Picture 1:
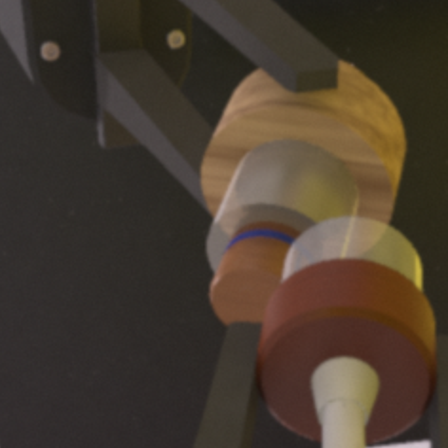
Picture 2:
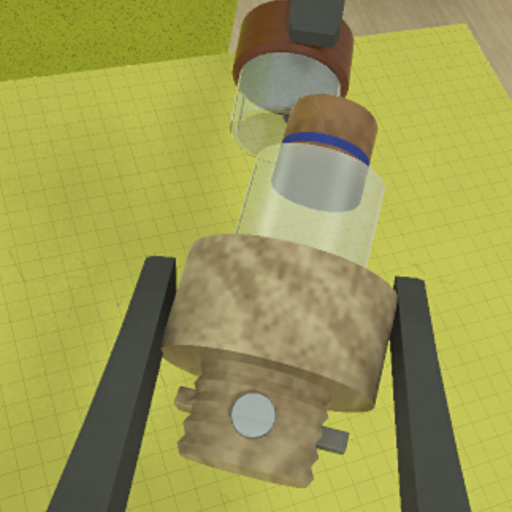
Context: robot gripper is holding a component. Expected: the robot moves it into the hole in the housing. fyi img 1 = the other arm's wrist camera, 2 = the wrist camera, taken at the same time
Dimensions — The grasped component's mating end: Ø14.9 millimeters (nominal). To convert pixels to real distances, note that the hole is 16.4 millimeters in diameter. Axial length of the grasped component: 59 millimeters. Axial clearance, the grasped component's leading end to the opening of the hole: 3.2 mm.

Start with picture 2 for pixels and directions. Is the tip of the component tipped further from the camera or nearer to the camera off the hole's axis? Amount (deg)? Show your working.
If it were straight, the component would be seen about 55° from end-on
It's seen about 62° from end-on
Its back end leans 62 - 55 = 7° further from the camera, so its tip points nearer to the camera
Answer: 7° nearer
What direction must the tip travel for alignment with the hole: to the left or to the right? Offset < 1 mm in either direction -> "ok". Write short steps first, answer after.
Tip at (335, 117), hole at (281, 138)
Gap along the axis ≈ 3.2 mm
Pushed straight in, it lands at (337, 101)
Its miss has a component of 49.9 px to the right
Scale that way ≈ 5.69 px/mm
Offset = 49.9 / 5.69 = 8.8 mm
Answer: left
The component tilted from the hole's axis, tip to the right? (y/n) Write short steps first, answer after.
Tip at (335, 117)
50 mm back along its center line: (258, 411)
If it were straight, that would be at (298, 410)
The difference has a component of 38.7 px to the left
At about 6.93 px/mm, that's 38.7 / 6.93 = 5.6 mm
Its back end leans asin(5.6 / 50) = 6° that way, so its tip points to the right
Answer: yes
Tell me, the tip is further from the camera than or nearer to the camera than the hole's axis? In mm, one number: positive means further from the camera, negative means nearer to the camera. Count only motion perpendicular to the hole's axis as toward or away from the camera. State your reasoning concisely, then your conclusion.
Picture 2: tip at (335, 117), hole at (281, 138)
Picture 1: tip at (257, 305), hole at (352, 273)
Let g be the gap along the axis, d the offset away from picture 2's camera, and s the offset to the right in picture 2
s ≈ 8.8 mm
In picture 2 it looks -5.0 mm out along the axis: 0.84 g + 0.54 d - 0.02 s = -5.0
In picture 1 it looks -13.8 mm across the axis (right is positive): 1.0 d + 0.02 s = -13.8
Solving: g = 3.2 mm, d = -14.0 mm
Answer: -14.0
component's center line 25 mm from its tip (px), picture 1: (291, 206)
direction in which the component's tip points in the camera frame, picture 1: [-0.17, 0.66, -0.73]
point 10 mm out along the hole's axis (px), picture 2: (273, 185)
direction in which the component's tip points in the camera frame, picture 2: [0.24, -0.91, 0.33]
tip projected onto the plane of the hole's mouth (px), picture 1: (254, 318)
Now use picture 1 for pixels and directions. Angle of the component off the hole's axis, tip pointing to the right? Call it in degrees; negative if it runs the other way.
-6
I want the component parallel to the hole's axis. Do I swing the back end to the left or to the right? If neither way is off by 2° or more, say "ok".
left
